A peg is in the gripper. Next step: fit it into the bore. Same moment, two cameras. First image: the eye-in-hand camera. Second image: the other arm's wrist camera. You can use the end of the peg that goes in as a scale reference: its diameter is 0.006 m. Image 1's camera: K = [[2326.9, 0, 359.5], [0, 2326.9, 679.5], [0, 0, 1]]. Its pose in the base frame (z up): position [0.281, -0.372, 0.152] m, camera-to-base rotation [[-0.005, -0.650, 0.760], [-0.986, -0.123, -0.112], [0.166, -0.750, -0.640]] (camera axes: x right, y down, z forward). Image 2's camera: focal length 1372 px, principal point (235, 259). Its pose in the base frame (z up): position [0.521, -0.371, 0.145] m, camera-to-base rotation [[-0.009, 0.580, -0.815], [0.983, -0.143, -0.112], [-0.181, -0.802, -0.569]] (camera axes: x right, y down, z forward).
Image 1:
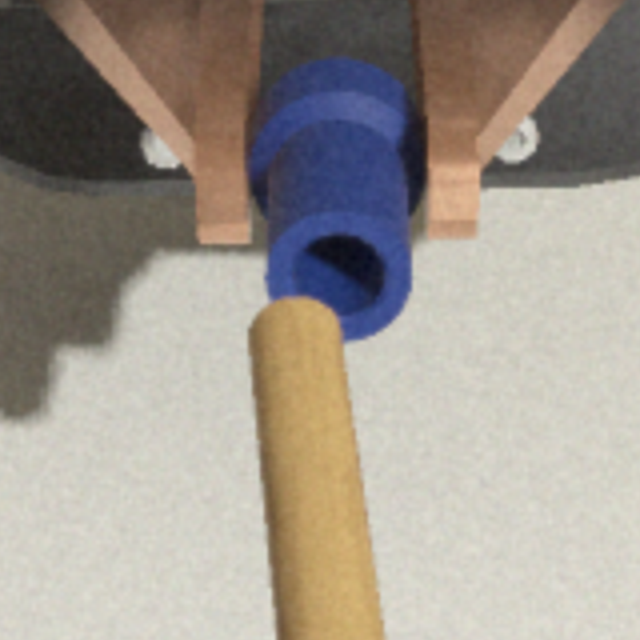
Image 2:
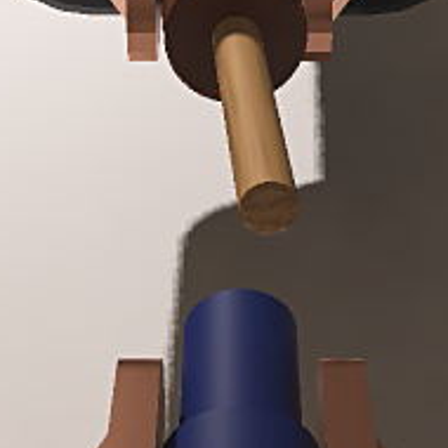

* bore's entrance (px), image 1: (338, 278)
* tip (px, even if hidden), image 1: (293, 330)
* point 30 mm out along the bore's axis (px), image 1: (341, 518)
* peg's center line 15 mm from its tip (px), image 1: (311, 477)
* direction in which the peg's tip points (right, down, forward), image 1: [-0.09, -0.69, 0.72]
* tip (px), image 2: (270, 211)
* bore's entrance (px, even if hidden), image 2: (240, 332)
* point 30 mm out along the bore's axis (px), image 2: (239, 150)
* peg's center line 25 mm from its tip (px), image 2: (248, 101)
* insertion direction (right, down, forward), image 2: [0.00, 0.62, -0.79]
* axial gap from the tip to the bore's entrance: 13.7 mm
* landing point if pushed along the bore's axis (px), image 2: (273, 301)
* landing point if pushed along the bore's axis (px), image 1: (295, 232)
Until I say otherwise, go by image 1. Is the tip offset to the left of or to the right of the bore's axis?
left
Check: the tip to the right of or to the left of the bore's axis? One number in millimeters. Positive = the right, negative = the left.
-3.0
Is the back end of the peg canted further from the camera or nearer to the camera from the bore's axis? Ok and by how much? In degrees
6 degrees further
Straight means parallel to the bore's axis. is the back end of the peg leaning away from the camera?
yes
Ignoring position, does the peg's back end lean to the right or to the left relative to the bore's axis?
right
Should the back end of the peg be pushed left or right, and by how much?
Left, 5°
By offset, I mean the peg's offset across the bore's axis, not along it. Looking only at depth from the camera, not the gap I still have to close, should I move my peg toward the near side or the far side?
Toward the far side.
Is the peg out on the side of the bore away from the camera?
No
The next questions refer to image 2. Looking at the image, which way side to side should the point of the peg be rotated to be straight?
Left
